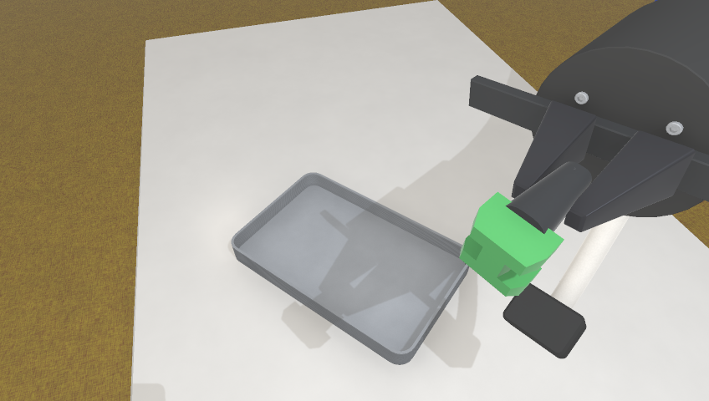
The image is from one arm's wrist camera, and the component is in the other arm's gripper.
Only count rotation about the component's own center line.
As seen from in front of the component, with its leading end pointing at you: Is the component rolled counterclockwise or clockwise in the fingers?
clockwise
